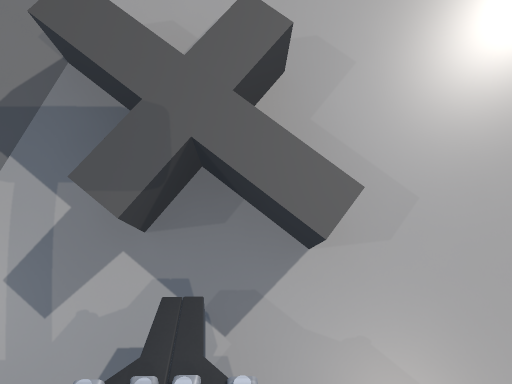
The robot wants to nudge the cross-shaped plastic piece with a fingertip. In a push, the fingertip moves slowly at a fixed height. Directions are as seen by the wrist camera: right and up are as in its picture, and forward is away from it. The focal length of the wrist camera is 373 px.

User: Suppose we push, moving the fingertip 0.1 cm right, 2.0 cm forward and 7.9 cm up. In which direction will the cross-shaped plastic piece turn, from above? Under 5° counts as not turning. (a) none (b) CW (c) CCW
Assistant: a

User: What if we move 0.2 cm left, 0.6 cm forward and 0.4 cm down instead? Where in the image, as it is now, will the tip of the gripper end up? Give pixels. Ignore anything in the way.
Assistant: (181, 313)
